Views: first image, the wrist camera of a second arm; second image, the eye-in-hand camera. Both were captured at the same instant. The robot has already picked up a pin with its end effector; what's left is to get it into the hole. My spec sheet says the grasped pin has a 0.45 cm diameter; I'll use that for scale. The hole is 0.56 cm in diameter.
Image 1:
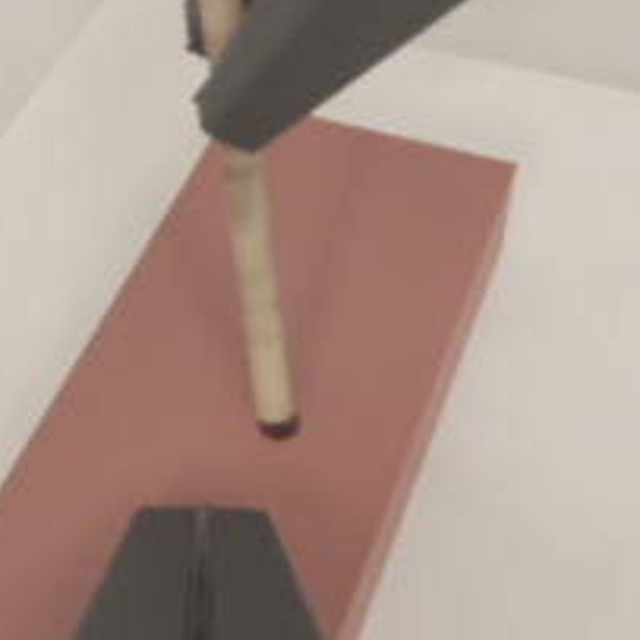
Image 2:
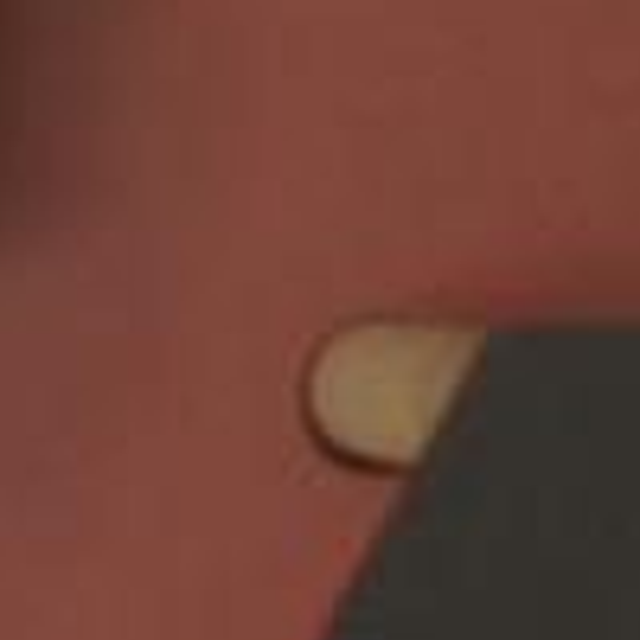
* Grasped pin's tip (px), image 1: [274, 413]
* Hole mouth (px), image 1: [279, 422]
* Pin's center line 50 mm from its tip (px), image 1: [221, 12]
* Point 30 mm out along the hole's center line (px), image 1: [274, 262]
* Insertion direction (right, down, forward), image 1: [0.05, 0.62, 0.78]
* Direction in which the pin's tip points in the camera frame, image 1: [0.13, 0.88, 0.46]
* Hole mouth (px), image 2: [380, 396]
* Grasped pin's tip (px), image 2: [374, 386]
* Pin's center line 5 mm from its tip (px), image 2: [421, 395]
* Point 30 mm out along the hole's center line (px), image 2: [272, 502]
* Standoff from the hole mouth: 2 mm
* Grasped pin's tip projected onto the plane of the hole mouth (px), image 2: [381, 380]
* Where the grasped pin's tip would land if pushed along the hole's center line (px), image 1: [275, 423]
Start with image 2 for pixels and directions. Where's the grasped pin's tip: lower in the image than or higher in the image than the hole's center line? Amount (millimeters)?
Higher, 1 mm
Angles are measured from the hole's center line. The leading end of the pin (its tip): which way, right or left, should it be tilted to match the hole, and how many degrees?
Right, 24°
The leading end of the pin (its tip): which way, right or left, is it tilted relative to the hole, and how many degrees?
Left, 24°
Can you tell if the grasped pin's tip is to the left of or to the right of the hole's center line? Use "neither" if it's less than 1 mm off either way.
neither
